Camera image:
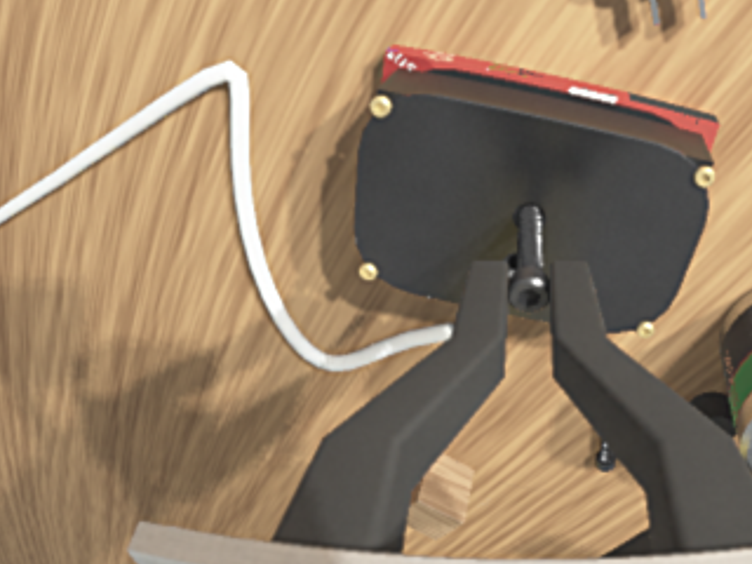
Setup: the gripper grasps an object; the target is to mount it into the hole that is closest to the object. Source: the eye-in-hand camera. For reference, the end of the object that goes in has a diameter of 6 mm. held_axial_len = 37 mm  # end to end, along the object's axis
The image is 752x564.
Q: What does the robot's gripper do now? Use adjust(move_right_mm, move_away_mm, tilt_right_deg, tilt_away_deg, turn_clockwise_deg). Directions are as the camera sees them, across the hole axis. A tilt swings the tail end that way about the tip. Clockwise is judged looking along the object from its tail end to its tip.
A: adjust(0.1, 1.1, -5, 1, 0)

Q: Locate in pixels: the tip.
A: (529, 215)

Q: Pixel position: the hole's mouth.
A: (529, 218)

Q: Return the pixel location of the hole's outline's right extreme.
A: (541, 220)

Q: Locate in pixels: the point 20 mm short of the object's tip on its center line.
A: (529, 256)

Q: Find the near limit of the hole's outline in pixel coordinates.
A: (531, 207)

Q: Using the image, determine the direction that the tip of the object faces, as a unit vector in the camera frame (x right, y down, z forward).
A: [0.00, -0.55, 0.83]

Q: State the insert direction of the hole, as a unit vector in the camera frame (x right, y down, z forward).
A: [0.08, -0.56, 0.83]

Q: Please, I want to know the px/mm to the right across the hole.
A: 3.7

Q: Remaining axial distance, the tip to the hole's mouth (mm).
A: 0 mm

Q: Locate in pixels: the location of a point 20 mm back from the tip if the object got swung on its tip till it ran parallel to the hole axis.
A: (522, 256)

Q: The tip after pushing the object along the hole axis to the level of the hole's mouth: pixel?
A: (529, 214)

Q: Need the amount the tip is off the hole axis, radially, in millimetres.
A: 1
